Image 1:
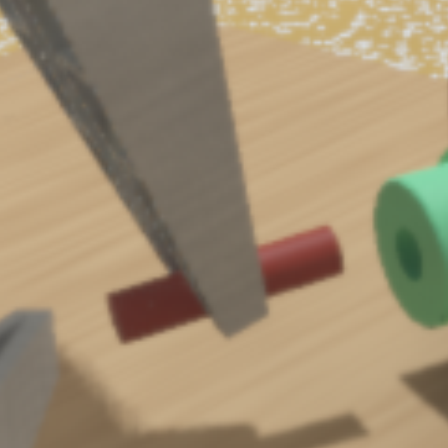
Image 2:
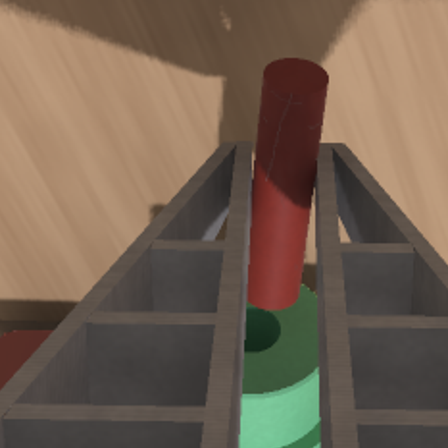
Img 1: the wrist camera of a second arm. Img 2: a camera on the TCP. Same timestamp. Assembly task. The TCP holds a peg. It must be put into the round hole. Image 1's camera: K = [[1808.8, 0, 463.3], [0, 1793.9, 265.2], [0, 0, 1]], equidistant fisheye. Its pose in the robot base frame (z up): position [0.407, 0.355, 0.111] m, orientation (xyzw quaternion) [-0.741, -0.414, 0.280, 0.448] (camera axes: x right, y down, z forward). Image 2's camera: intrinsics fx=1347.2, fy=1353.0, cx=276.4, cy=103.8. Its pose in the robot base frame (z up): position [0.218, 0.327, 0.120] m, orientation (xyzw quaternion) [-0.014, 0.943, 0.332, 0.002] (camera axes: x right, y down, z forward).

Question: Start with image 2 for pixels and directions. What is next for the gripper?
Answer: Tilt the peg's rear end 4 degrees left and 4 degrees toward the camera, pivoting on its tip. Move the peg 2.2 mm left and 2.5 mm away from the camera. Then slide it straight in.
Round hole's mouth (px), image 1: (408, 254)
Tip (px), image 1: (333, 249)
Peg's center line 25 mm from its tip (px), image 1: (149, 308)
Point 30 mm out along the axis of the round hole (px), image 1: (195, 315)
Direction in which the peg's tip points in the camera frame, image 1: [0.89, -0.29, 0.35]
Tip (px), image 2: (270, 289)
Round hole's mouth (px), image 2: (250, 329)
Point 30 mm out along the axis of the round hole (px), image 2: (254, 139)
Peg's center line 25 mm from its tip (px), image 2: (291, 112)
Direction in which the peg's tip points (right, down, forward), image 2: [-0.09, 0.82, 0.57]
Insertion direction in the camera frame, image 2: [-0.03, 0.78, 0.63]
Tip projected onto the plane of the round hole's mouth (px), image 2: (268, 345)
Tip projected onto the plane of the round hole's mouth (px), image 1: (399, 231)
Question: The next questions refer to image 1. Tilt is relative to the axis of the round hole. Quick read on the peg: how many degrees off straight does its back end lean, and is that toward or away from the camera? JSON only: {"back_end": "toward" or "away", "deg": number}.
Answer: {"back_end": "away", "deg": 5}
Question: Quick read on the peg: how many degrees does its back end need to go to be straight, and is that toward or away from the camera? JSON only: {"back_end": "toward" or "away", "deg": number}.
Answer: {"back_end": "toward", "deg": 5}
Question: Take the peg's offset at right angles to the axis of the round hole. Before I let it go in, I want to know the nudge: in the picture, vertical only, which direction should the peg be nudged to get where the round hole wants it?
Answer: Down
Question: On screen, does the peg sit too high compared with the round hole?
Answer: Yes
